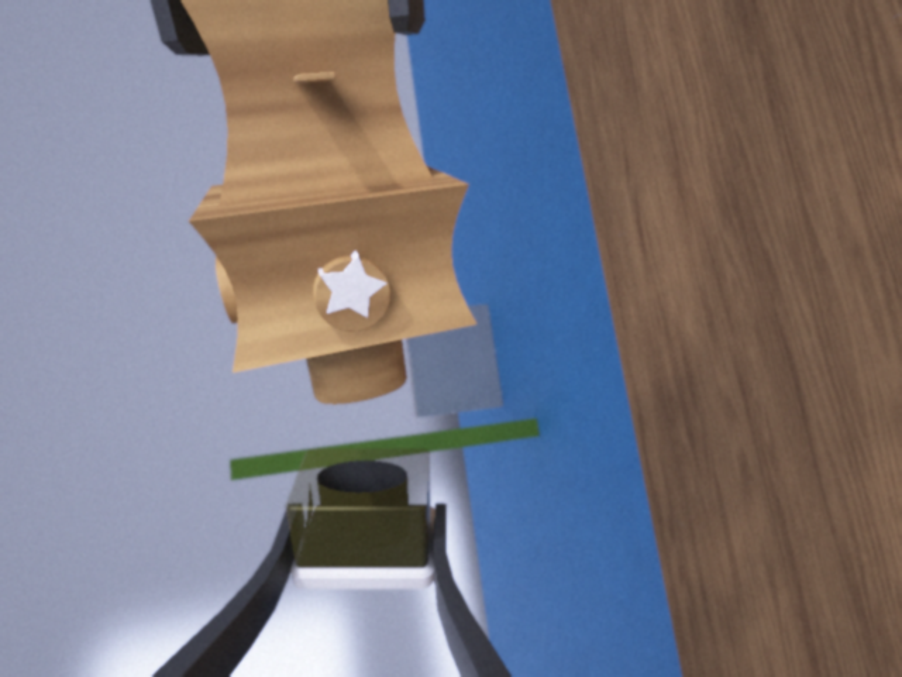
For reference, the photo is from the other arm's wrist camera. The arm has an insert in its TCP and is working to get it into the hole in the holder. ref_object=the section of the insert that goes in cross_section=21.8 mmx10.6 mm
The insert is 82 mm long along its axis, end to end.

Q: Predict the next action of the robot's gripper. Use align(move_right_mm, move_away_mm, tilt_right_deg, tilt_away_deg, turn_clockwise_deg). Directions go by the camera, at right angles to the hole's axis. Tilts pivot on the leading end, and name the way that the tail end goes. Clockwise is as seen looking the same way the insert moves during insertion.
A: align(-1.8, 5.2, 4, -1, 17)
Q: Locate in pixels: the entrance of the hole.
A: (362, 475)
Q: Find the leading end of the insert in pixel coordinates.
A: (362, 389)
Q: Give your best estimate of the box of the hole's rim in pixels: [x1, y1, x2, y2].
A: [316, 460, 407, 492]
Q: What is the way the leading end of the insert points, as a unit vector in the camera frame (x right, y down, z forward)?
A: [0.07, 0.90, 0.44]
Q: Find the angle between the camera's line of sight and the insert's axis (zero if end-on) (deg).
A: 59.9°
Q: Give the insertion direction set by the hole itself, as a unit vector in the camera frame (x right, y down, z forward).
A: [0.00, 0.90, 0.43]
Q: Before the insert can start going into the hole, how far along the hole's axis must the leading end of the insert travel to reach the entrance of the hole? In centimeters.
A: 2.9 cm
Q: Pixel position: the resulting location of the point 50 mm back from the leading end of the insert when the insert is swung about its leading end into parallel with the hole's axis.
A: (343, 166)
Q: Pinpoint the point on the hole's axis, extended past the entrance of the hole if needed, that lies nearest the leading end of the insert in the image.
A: (353, 379)
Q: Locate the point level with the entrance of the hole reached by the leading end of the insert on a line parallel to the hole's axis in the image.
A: (370, 488)
